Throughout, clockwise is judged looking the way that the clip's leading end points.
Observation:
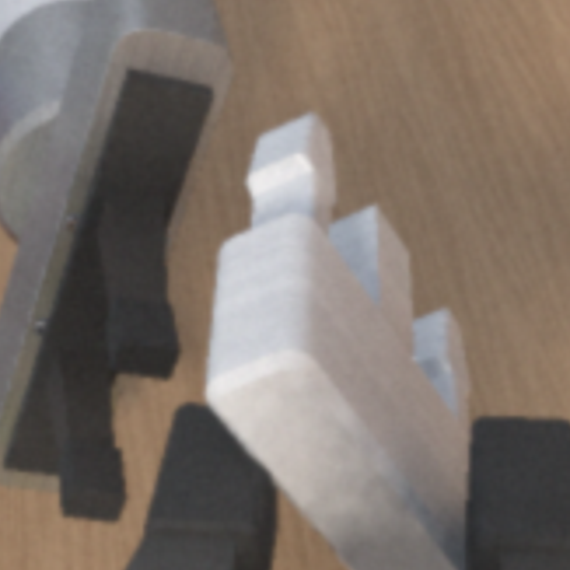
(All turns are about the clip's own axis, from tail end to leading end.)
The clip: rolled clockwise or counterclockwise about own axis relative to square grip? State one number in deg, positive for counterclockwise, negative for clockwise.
29
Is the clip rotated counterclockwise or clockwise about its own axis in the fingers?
counterclockwise
